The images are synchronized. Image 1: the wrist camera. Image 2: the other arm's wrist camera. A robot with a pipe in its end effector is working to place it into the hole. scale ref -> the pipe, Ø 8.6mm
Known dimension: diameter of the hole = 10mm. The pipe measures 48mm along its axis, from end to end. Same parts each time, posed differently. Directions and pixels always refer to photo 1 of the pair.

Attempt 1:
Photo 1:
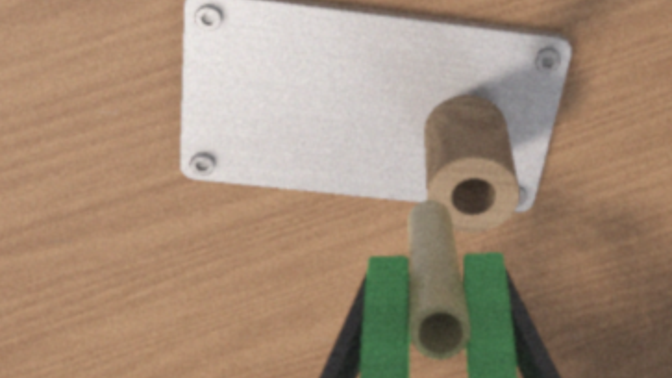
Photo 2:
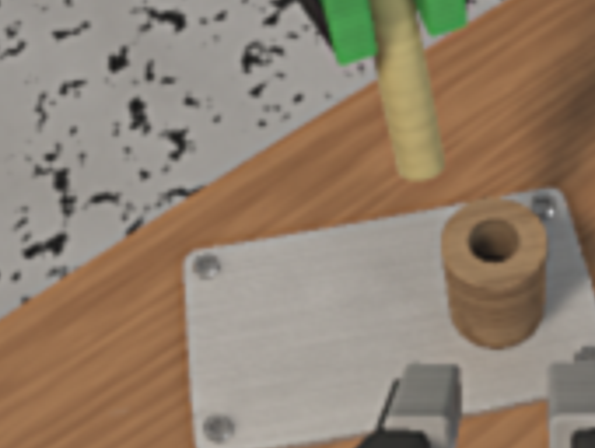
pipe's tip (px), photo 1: (429, 221)
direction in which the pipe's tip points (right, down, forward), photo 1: [-0.07, -0.18, 0.98]
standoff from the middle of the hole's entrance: 19.0 mm

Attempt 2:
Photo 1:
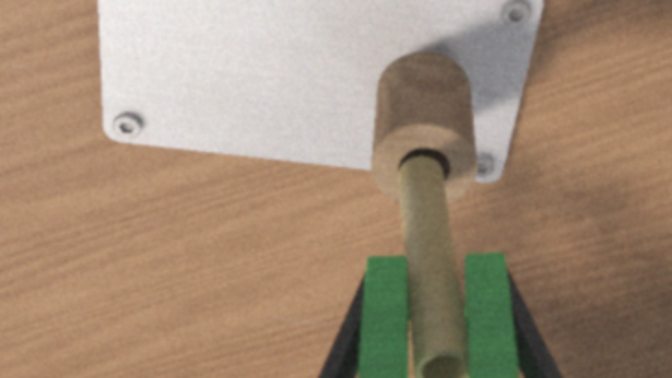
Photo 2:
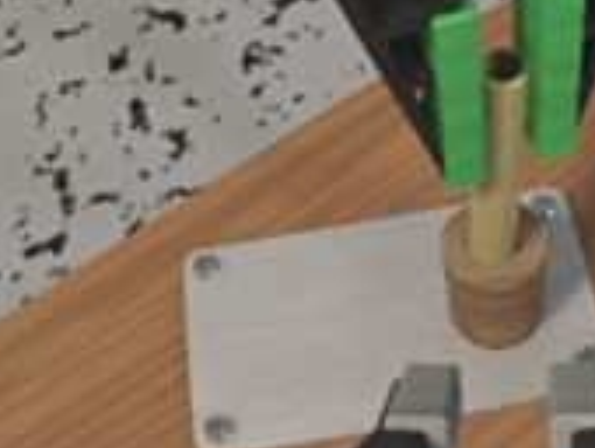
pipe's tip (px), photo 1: (420, 175)
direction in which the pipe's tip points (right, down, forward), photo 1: [-0.11, -0.50, 0.86]
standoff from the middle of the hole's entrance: 0.5 mm

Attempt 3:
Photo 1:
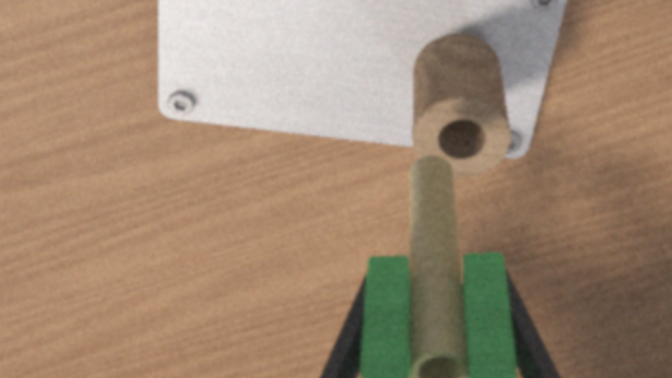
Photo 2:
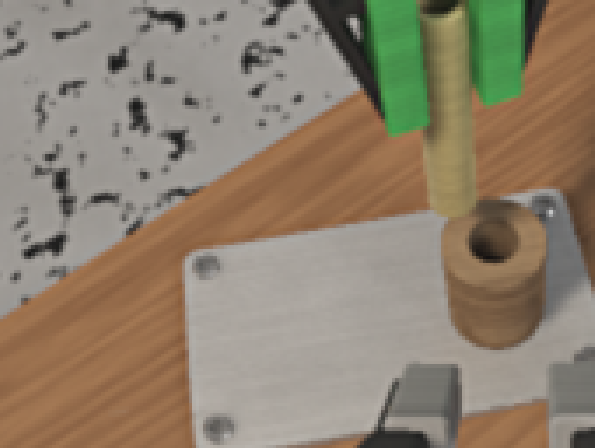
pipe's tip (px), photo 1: (431, 174)
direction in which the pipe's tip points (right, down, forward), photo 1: [-0.06, -0.51, 0.86]
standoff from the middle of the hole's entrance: 14.7 mm
